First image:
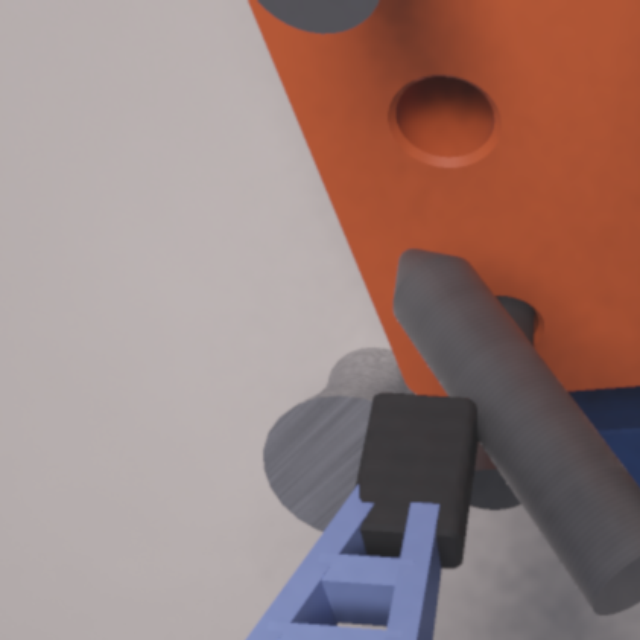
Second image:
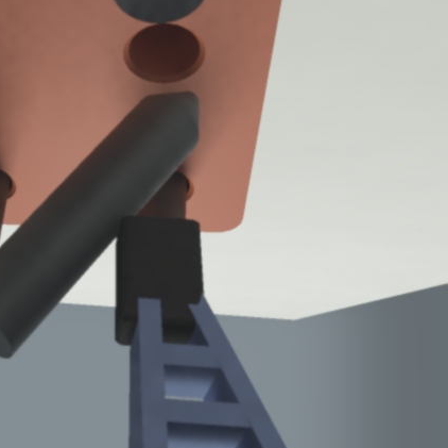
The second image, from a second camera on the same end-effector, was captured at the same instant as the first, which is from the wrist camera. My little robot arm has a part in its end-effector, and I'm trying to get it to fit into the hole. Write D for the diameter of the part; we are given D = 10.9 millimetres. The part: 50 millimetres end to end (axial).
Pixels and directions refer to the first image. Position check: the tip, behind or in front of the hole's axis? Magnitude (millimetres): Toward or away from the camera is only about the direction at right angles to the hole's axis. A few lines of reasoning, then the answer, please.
The first image: tip at x=409, y=257, hole at x=444, y=123
The second image: tip at x=191, y=99, hole at x=163, y=54
Let g be the gap along the axis, d the offset away from the first image's camera, and s the offset to the right in the first image
s ≈ -2.6 mm
In the first image it looks 15.8 mm out along the axis: 0.63 g + 0.77 d + 0.01 s = 15.8
In the second image it looks 6.6 mm out along the axis: 0.69 g - 0.69 d - 0.2 s = 6.6
Solving: g = 16.2 mm, d = 7.3 mm
So: Behind, 7.3 mm
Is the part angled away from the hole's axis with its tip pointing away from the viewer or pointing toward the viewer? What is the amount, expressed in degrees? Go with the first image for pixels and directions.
Away, 6°
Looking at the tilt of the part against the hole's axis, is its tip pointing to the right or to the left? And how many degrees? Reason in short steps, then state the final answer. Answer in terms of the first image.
Tip at x=409, y=257
30 mm back along its center line: x=536, y=434
If it were straight, that would be at x=386, y=469
The difference has a component of 145.4 px to the right
At about 9.52 px/mm, that's 145.4 / 9.52 = 15.3 mm
Its tail end leans asin(15.3 / 30) = 31° that way, so its tip points to the left
So: Left, 31°
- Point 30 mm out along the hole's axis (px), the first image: x=427, y=308
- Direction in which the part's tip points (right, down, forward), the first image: [-0.51, -0.72, 0.47]
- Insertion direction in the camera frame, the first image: [0.01, -0.84, 0.55]
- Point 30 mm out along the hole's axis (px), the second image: x=156, y=194
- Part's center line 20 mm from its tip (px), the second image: x=115, y=180
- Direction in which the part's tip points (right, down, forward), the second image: [0.63, -0.66, 0.41]
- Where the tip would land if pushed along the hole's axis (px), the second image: x=193, y=26
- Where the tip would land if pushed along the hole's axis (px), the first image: x=419, y=165
